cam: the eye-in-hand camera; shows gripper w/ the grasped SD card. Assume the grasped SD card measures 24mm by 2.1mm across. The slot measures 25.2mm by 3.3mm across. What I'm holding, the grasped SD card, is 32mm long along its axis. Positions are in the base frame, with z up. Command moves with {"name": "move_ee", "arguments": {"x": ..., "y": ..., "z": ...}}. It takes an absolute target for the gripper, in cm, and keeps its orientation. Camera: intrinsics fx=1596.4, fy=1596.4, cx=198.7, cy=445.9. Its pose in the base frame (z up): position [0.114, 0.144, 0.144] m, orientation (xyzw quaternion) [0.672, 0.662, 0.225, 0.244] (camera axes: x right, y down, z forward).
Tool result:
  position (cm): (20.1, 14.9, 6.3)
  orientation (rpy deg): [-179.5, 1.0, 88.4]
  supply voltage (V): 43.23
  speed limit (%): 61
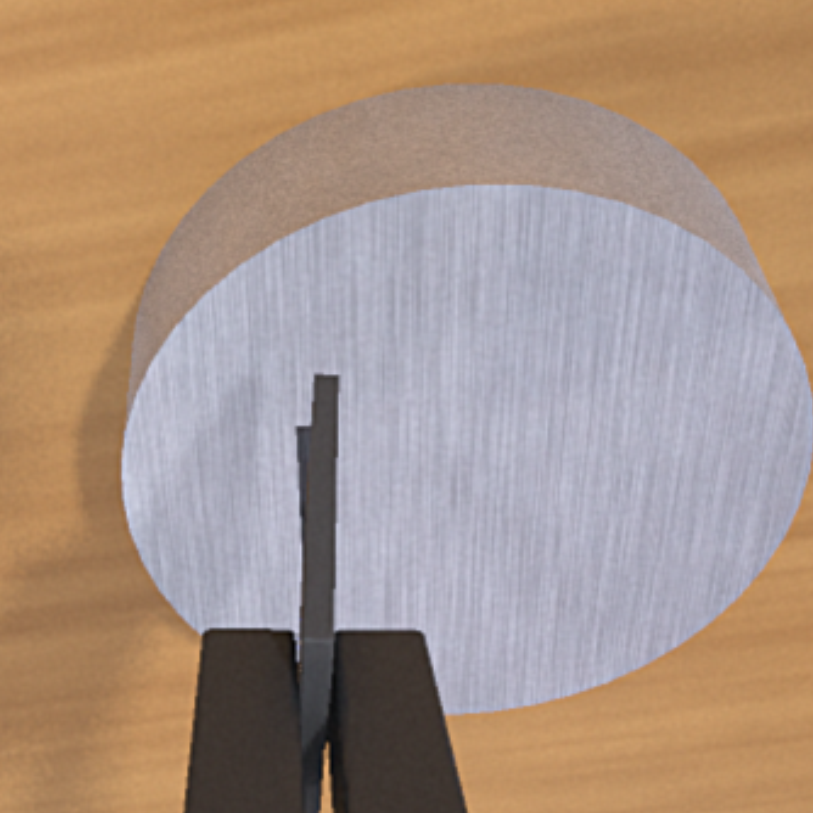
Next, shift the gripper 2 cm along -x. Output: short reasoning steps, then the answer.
Now at (20.1, 14.9, 6.3)
Move by (-2.0, 0.0, 0.0)
x: 20.1 - 2.0 = 18.1
y: 14.9 + 0.0 = 14.9
z: 6.3 + 0.0 = 6.3
Answer: {"name": "move_ee", "arguments": {"x": 18.1, "y": 14.9, "z": 6.3}}
